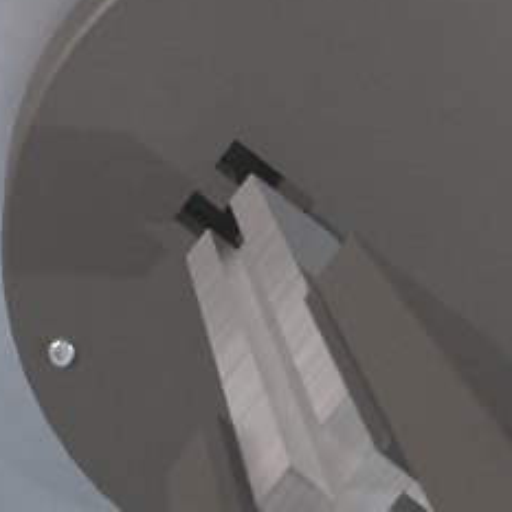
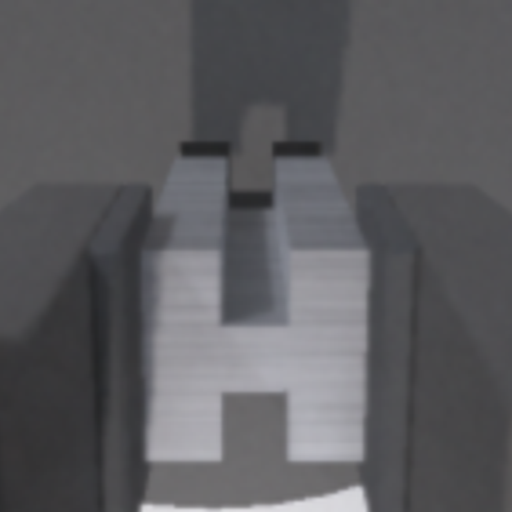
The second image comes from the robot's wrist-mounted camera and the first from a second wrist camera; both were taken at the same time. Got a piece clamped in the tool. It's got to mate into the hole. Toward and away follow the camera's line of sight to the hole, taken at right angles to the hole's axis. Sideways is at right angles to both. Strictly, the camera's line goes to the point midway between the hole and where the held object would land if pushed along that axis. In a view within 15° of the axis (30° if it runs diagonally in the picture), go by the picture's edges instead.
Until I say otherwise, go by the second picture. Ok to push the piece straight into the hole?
Yes. It's lined up and straight, so guide it straight in.
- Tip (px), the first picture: [261, 247]
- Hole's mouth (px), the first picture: [244, 209]
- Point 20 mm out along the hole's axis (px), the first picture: [276, 282]
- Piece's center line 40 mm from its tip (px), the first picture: [351, 454]
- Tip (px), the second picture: [251, 231]
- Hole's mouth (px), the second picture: [251, 211]
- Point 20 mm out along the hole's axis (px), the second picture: [251, 249]
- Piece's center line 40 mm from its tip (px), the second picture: [254, 338]
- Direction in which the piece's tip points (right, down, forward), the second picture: [-0.01, -0.28, 0.96]
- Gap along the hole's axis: 11 mm
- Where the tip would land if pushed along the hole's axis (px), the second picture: [251, 211]
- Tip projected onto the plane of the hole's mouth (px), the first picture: [244, 209]

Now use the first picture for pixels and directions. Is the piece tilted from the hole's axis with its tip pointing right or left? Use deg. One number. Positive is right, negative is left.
0
